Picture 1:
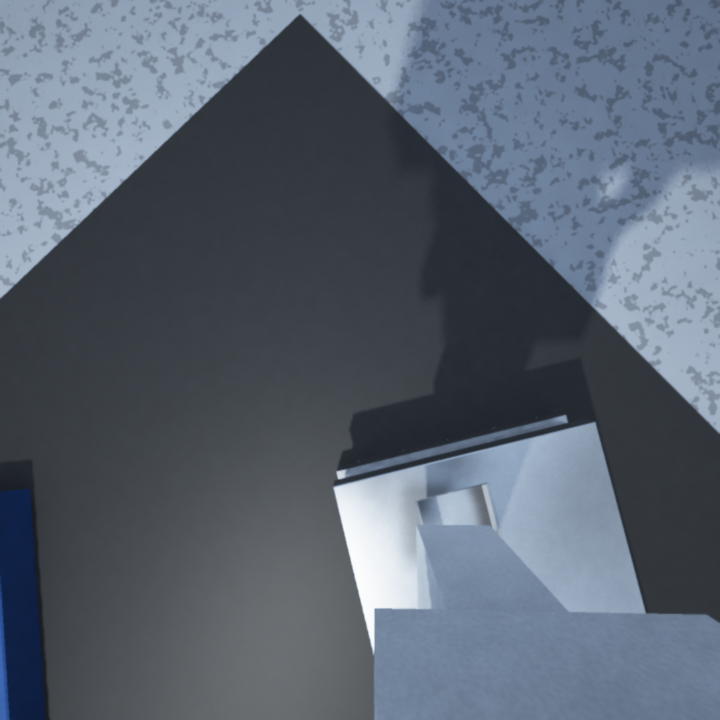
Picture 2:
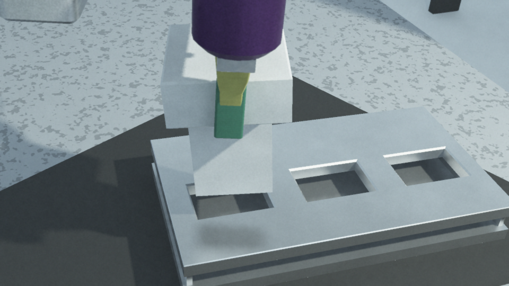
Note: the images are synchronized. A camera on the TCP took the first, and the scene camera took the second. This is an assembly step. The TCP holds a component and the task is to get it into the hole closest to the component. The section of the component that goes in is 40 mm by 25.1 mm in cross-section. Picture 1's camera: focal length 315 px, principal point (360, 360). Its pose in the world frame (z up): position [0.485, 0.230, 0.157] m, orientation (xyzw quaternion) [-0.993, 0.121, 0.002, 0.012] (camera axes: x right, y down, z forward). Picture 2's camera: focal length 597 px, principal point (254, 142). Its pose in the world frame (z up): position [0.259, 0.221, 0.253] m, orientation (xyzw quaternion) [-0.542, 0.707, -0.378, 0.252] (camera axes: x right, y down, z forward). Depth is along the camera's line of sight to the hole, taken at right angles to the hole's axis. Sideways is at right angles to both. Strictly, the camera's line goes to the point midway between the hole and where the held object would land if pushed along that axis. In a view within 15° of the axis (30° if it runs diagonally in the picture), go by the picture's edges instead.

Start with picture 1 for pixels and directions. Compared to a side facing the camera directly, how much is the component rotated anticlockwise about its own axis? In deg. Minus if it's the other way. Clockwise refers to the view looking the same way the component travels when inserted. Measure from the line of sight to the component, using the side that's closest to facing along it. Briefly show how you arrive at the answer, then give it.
Across its tip, its midline runs from (417, 586) to (492, 587)
Square to the camera, that would run from (420, 602) to (488, 571)
So it's rolled about 24° clockwise
Answer: -24

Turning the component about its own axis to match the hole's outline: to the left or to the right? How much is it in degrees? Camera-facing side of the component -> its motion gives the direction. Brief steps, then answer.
Across its tip, its midline runs from (417, 586) to (492, 587)
Matched to the hole, that would run from (418, 596) to (490, 578)
So it's rolled about 14° to the right
Answer: 14 degrees left

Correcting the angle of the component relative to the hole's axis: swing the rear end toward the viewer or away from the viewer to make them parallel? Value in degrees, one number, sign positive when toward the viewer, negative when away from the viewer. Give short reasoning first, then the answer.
Tip at (454, 587)
30 mm back along its center line: (488, 663)
If it were straight, that would be at (491, 674)
The difference has a component of 10.5 px toward the viewer
At about 4.24 px/mm, that's 10.5 / 4.24 = 2.5 mm
Its rear end leans asin(2.5 / 30) = 5° that way, so its tip points away from the viewer
Answer: -5

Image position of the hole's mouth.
(465, 546)

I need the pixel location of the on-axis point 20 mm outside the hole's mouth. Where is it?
(485, 580)

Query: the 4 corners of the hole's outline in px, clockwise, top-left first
(417, 502), (487, 485), (514, 592), (444, 609)

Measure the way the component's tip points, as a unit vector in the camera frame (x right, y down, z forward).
[0.03, 0.10, 0.99]

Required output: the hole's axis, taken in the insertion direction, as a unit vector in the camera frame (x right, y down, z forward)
[0.01, 0.02, 1.00]

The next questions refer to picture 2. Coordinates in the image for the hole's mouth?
(230, 195)

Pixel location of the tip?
(233, 178)

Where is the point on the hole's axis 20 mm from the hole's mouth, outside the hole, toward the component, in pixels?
(231, 168)

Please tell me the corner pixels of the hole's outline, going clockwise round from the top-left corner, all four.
(187, 185), (259, 174), (274, 206), (197, 218)

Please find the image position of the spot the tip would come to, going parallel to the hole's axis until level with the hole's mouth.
(232, 208)

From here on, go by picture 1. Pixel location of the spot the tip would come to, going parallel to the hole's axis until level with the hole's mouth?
(439, 550)
